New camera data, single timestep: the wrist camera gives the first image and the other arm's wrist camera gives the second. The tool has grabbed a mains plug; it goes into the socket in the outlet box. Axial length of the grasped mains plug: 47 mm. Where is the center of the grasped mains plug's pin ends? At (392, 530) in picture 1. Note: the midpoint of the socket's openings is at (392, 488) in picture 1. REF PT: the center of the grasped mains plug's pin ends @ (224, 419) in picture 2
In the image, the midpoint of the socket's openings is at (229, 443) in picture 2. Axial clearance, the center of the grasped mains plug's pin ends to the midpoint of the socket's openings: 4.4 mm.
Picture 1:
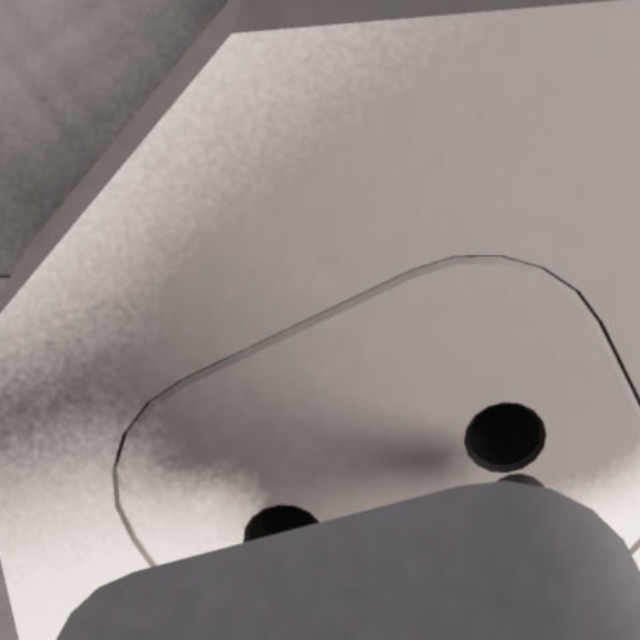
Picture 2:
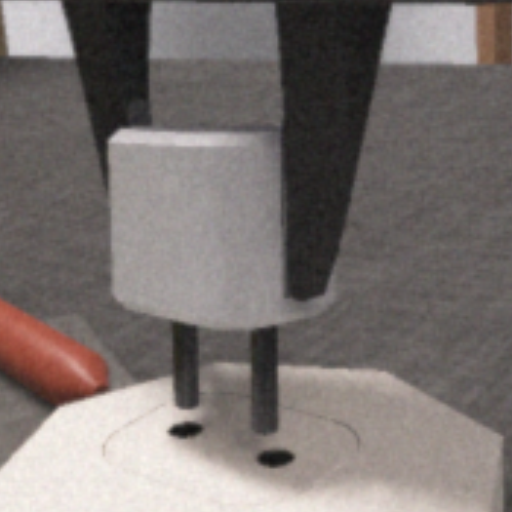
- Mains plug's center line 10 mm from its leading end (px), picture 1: (383, 617)
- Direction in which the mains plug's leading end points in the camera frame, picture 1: [0.08, -0.21, 0.97]
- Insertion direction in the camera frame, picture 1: [-0.04, -0.33, 0.94]
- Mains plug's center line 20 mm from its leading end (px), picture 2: (222, 298)
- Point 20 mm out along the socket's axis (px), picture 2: (219, 330)
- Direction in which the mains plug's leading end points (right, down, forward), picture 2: [0.02, 0.98, 0.18]
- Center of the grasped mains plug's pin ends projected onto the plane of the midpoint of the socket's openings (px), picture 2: (226, 443)
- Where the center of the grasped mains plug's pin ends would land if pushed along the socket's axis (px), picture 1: (388, 492)
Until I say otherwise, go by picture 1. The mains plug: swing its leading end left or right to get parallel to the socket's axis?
Left
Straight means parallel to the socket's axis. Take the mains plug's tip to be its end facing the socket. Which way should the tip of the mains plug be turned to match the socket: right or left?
Left
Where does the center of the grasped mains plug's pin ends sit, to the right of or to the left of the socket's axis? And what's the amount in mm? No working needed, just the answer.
0 mm
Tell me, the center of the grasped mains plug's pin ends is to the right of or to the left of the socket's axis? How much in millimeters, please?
0 mm
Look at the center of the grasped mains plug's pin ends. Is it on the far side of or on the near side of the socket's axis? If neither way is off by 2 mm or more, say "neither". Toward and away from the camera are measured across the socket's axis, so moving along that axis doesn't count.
neither
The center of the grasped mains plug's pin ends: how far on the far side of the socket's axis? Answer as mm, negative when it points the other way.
0
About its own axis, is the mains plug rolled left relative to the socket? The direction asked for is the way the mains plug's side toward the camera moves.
No
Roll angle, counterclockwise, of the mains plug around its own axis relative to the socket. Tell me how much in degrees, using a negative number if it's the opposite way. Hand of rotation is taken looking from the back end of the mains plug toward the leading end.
-8
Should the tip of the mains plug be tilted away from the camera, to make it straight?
No
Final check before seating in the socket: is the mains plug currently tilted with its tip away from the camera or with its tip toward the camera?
It is tilted with its tip 8° away from the camera.
